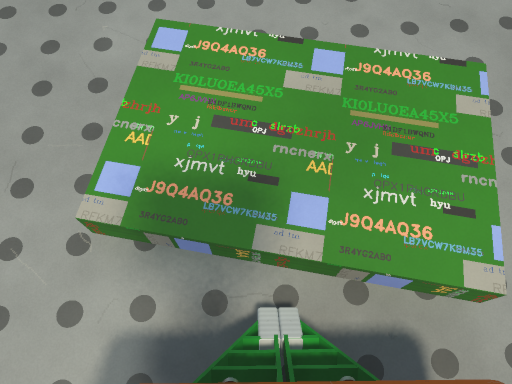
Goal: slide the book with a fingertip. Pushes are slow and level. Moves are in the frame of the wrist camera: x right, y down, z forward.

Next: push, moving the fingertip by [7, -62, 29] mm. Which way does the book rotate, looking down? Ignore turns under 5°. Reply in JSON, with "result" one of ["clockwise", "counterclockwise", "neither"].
{"result": "neither"}
